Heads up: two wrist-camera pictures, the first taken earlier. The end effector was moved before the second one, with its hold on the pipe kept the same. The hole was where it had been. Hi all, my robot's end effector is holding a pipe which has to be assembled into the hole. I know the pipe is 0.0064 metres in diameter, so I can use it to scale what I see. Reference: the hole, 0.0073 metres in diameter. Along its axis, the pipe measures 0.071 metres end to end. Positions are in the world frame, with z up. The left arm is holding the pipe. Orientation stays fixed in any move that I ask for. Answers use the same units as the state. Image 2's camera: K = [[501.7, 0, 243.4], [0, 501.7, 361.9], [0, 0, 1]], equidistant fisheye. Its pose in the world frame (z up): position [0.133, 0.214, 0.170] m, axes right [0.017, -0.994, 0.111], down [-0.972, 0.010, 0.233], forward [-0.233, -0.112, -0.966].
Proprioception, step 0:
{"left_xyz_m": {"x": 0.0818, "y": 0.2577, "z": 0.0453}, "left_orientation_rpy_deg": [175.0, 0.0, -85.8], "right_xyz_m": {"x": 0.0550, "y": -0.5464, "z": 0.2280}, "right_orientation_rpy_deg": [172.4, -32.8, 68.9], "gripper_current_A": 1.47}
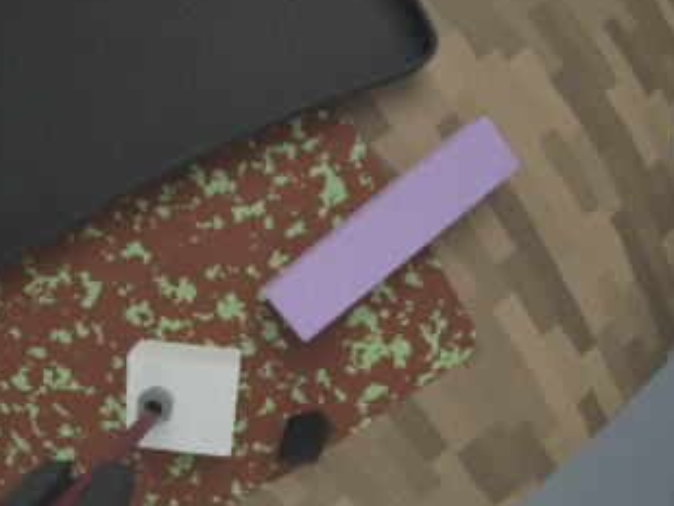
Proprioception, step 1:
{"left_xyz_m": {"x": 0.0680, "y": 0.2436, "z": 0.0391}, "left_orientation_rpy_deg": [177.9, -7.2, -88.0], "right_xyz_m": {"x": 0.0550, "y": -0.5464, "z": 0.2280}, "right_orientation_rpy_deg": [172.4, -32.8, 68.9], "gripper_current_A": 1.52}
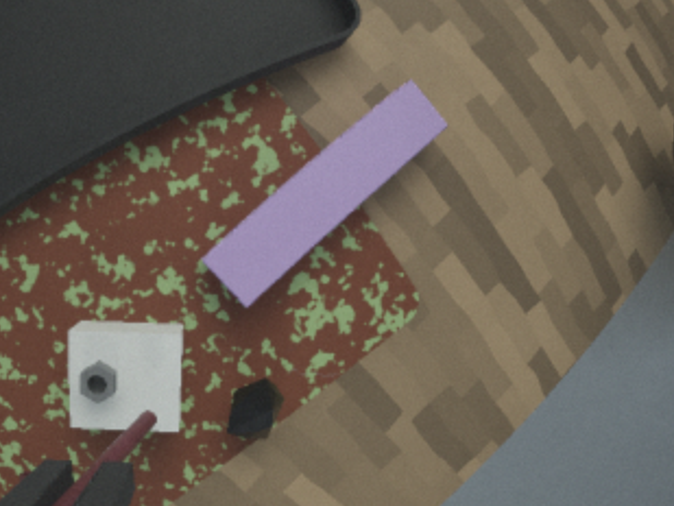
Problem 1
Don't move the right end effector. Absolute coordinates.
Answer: {"x": 0.0550, "y": -0.5464, "z": 0.2280}
